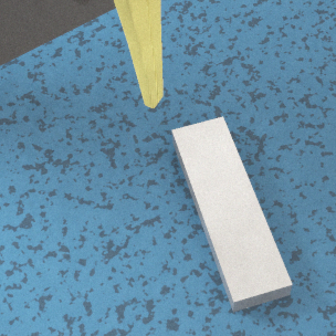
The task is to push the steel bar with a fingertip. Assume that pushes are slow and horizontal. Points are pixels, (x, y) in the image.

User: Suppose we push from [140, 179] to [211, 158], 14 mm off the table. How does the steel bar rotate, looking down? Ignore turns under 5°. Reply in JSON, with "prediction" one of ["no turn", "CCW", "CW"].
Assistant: {"prediction": "CW"}
